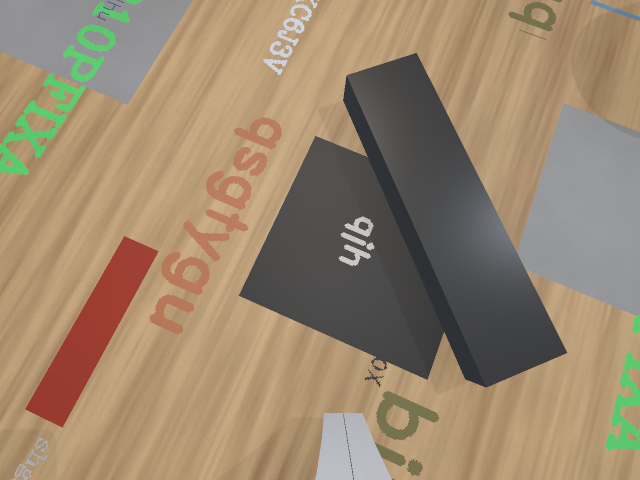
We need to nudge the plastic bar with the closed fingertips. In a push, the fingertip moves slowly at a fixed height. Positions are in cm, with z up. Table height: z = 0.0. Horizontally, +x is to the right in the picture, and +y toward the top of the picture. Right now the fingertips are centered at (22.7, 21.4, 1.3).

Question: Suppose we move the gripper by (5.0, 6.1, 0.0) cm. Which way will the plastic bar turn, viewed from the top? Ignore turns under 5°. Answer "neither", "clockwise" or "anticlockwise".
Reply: anticlockwise
